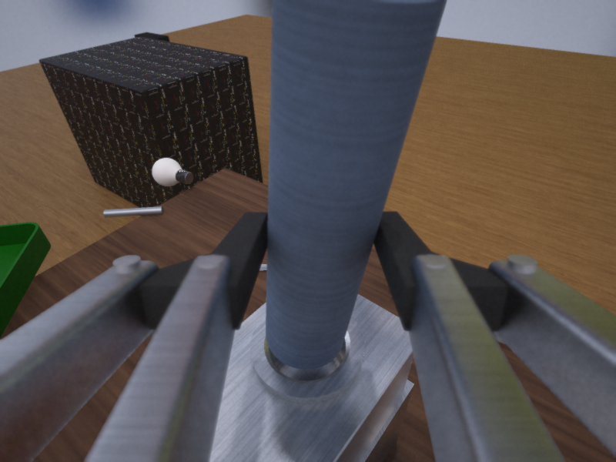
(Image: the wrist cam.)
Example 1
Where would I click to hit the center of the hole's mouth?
[307, 341]
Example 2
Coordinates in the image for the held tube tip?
[304, 331]
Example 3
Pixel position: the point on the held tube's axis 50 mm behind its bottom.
[320, 232]
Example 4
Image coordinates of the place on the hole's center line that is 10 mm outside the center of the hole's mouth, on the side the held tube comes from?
[306, 325]
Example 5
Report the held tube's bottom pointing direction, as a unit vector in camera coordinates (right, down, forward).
[-0.09, 0.72, 0.68]
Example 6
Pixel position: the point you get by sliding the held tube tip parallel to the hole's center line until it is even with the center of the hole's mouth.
[305, 341]
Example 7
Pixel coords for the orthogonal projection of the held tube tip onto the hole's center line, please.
[306, 332]
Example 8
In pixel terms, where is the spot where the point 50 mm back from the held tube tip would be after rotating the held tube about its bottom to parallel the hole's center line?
[299, 224]
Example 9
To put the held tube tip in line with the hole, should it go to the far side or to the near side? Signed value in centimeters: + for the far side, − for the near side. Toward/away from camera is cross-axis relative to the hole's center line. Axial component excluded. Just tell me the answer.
0.0
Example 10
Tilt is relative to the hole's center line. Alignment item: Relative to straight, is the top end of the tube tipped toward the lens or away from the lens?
The top end is tipped 4° toward the lens.
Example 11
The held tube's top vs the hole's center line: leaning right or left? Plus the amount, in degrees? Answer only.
right, 6°
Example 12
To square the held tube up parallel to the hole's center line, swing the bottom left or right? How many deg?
right, 6°
